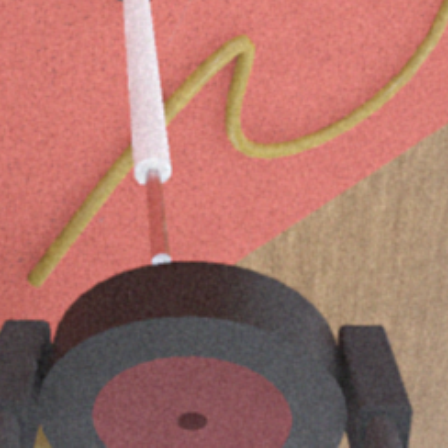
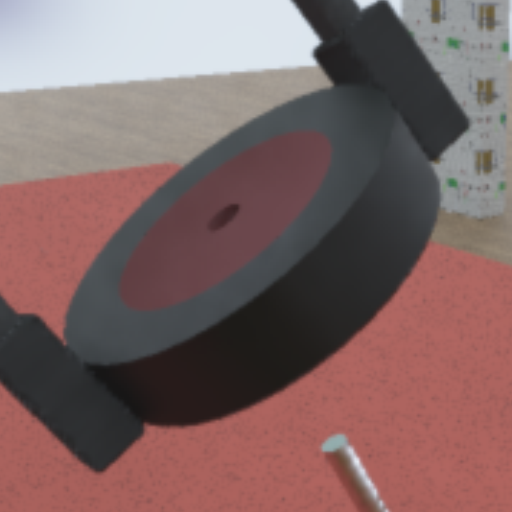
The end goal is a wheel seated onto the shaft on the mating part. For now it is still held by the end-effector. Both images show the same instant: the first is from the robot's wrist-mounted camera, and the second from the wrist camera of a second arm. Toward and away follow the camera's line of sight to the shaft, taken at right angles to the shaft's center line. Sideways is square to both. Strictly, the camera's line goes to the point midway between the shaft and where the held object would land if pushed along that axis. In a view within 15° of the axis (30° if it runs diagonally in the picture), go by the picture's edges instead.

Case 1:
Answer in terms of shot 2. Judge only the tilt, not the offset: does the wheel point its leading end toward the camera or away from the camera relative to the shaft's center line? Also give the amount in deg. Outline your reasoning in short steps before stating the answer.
If it were straight, the wheel would be seen about 68° from end-on
It's seen about 67° from end-on
Its rear end leans 68 - 67 = 1° toward the camera, so its leading end points away from the camera
Answer: away, 1°
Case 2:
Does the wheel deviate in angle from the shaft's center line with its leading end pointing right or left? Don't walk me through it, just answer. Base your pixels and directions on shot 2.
right
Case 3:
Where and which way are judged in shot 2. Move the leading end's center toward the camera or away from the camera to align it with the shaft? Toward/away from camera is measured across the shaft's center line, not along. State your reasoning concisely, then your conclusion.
Shot 2: leading end at (279,288), shaft at (333,443)
Shot 1: leading end at (194,358), shaft at (161,260)
Let g be the gap along the axis, d the offset away from shot 2's camera, and s the offset to the right in shot 2
s ≈ 3.9 mm
In shot 2 it looks 20.2 mm out along the axis: 0.88 g + 0.47 d - 0.01 s = 20.2
In shot 1 it looks 16.7 mm out along the axis: 0.75 g - 0.62 d + 0.22 s = 16.7
Solving: g = 22.3 mm, d = 1.4 mm
Answer: toward
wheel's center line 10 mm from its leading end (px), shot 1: (192,414)
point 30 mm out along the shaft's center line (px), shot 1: (175,405)
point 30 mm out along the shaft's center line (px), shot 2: (223,253)
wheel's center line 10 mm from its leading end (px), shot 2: (229,225)
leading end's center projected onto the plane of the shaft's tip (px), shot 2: (355,425)
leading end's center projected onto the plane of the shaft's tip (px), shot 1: (181,257)
